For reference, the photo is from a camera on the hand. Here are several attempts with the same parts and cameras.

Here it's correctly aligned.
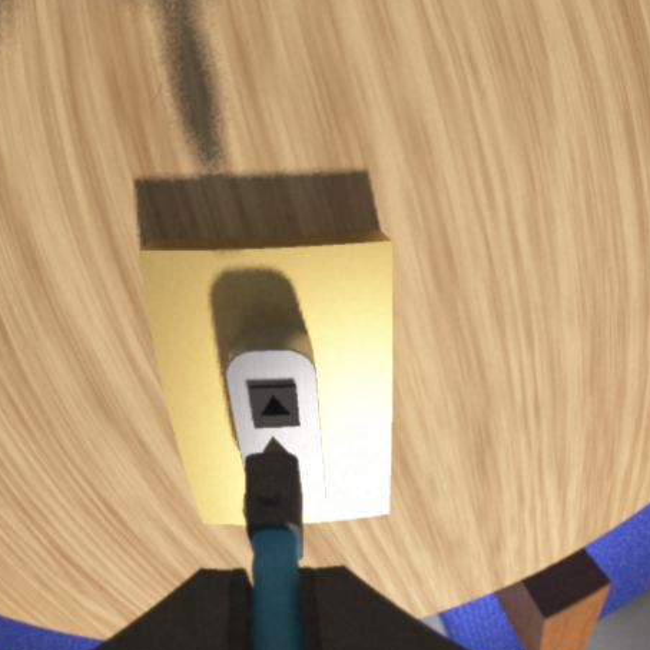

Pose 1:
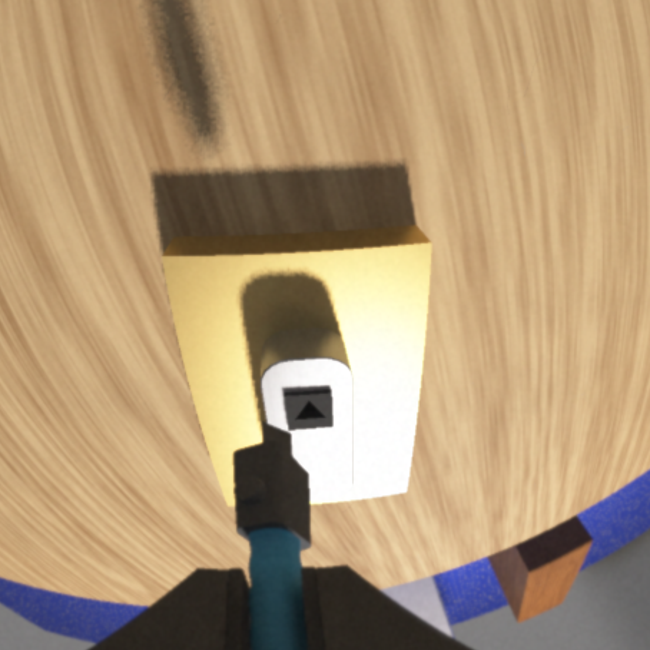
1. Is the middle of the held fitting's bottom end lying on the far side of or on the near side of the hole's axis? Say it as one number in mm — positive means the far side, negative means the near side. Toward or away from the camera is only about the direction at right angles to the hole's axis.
-9.4
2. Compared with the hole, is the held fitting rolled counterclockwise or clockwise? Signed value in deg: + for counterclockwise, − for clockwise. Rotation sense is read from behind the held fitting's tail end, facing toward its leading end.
23
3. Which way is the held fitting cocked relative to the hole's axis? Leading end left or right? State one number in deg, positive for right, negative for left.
0
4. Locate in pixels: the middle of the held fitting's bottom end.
(271, 431)
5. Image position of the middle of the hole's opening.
(309, 412)
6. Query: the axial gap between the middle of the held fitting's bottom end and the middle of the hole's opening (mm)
15.6 mm

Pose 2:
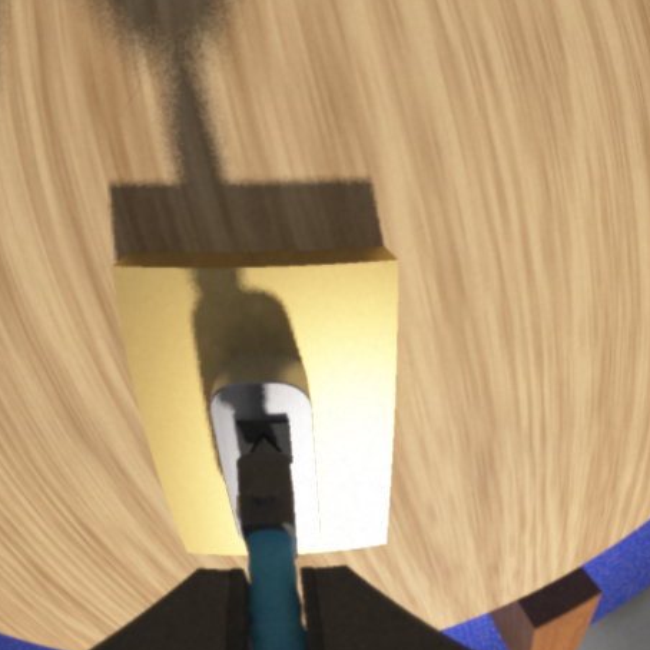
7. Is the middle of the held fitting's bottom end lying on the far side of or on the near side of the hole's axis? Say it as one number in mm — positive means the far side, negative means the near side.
-0.1
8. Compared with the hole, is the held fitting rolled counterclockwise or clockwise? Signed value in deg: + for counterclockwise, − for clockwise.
1
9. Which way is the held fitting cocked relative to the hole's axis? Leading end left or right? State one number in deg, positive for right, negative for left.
-1
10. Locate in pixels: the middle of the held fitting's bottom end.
(265, 449)
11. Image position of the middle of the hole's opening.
(265, 445)
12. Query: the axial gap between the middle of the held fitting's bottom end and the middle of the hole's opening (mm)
2.0 mm

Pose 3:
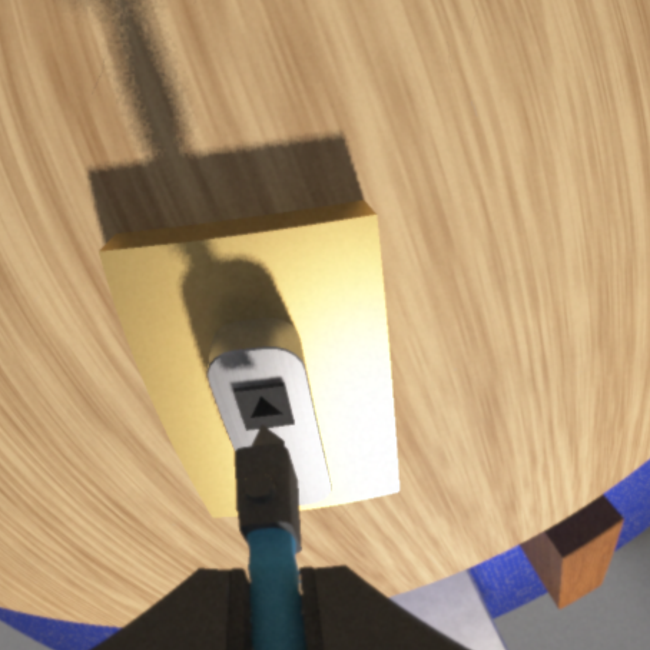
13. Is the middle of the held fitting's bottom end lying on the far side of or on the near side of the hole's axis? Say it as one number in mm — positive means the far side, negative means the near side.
-0.1
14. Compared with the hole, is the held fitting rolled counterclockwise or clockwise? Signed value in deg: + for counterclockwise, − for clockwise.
0
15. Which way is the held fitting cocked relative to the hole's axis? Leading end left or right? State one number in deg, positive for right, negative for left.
0
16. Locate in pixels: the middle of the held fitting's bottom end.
(265, 435)
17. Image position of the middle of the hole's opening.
(264, 409)
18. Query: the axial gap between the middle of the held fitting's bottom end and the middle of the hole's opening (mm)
10.0 mm

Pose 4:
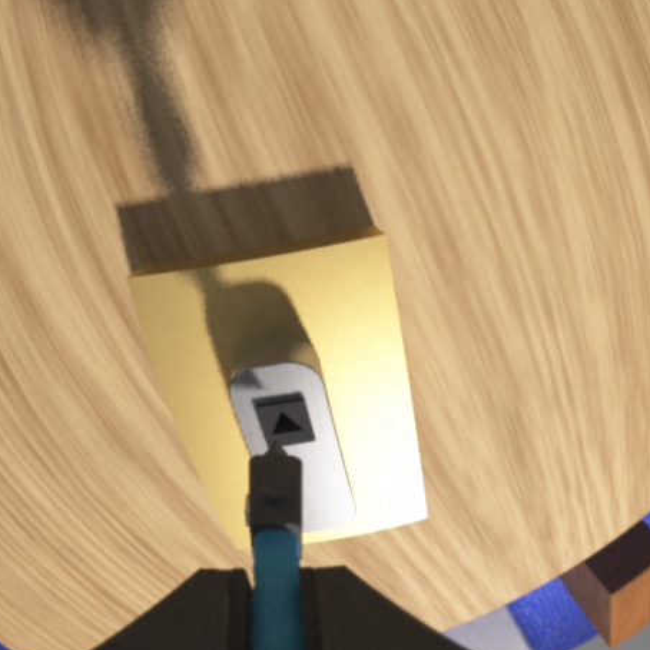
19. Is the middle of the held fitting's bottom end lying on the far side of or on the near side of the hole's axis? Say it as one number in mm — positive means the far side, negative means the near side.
1.5
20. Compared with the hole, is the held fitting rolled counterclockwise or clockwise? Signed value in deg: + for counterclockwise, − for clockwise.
-13
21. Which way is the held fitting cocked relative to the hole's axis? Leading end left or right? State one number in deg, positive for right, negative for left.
0
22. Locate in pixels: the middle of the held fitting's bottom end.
(276, 452)
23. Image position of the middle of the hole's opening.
(285, 425)
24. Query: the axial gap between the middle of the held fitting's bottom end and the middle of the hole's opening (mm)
10.1 mm

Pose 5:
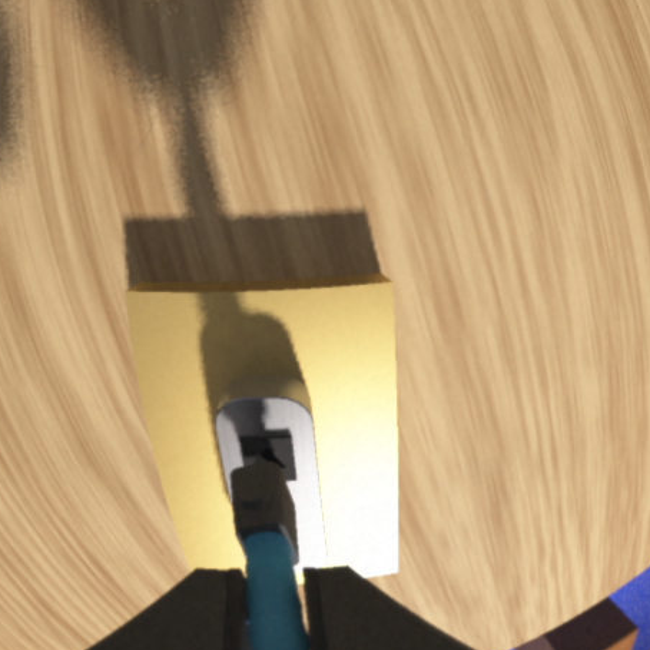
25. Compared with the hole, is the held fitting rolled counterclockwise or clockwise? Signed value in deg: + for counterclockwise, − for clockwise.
9
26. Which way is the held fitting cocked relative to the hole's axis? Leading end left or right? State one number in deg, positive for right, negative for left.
-4
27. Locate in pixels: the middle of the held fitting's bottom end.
(261, 466)
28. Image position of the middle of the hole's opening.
(268, 461)
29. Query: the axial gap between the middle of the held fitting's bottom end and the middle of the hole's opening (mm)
2.7 mm

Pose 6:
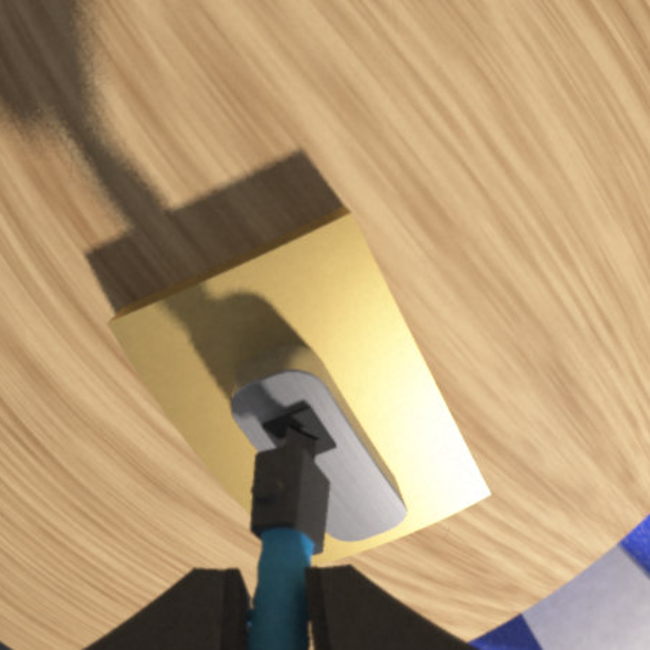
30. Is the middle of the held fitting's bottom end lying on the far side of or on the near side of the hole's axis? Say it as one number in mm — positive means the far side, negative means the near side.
-1.6
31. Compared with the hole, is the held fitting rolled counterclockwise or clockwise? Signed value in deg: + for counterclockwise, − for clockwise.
-1
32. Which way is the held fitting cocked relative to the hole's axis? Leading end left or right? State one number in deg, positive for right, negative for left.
5
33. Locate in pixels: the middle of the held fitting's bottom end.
(296, 438)
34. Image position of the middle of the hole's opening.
(299, 438)
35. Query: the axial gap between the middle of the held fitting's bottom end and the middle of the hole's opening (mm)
2.2 mm

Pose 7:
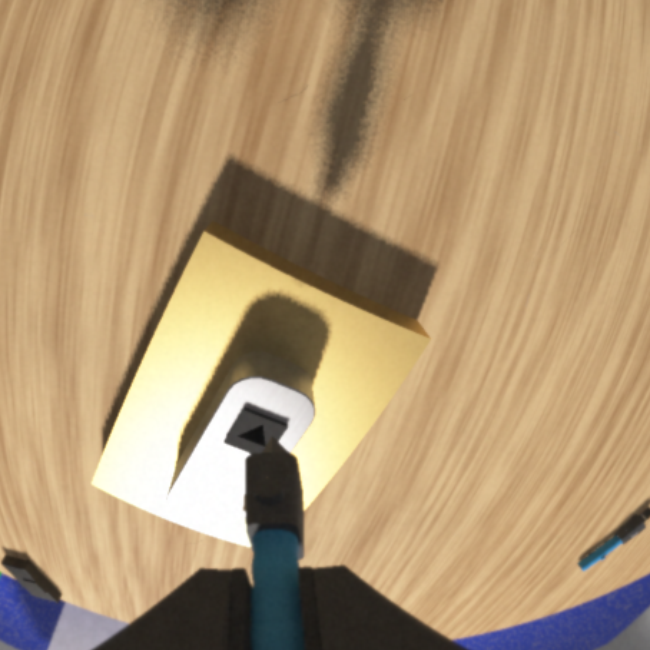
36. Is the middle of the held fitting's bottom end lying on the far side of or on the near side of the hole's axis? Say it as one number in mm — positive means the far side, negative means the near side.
-7.1
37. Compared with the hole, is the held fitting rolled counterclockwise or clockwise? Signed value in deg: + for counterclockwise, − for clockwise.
32
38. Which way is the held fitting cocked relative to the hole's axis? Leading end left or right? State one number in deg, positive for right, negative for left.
0
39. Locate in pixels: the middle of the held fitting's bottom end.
(274, 448)
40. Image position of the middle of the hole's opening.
(255, 436)
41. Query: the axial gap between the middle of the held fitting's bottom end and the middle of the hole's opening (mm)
12.7 mm
